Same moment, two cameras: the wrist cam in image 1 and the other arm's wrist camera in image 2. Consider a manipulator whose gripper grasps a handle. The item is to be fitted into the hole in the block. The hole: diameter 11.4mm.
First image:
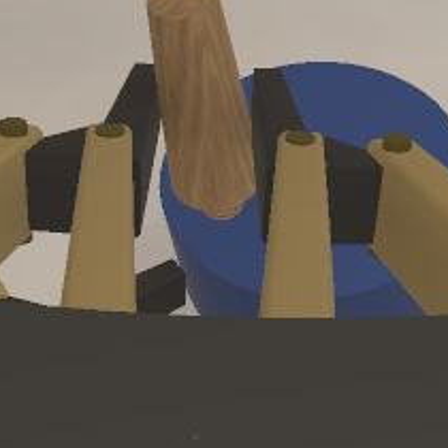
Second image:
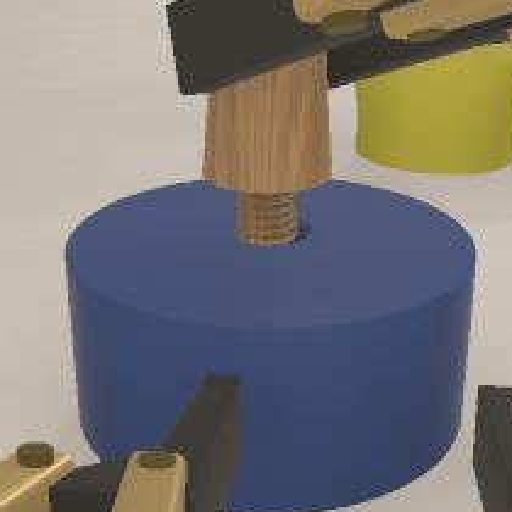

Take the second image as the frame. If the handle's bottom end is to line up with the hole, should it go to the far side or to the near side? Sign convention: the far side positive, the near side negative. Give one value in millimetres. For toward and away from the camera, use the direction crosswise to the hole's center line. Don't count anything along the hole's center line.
+32
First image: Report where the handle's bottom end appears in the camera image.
(222, 203)
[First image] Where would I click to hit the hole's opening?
(327, 159)
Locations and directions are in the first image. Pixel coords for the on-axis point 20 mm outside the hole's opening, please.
(325, 103)
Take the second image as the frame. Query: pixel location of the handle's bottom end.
(266, 235)
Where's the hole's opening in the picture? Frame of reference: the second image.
(279, 230)
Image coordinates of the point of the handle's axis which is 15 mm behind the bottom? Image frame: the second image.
(267, 144)
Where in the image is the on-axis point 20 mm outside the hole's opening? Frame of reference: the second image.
(280, 130)
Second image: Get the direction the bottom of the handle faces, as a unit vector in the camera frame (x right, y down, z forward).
[-0.03, 0.92, 0.39]
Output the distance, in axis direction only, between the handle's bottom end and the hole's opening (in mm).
11 mm
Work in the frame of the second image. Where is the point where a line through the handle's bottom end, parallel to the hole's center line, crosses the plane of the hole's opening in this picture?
(266, 300)
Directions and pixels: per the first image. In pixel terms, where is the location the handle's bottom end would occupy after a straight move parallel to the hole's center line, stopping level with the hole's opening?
(228, 233)
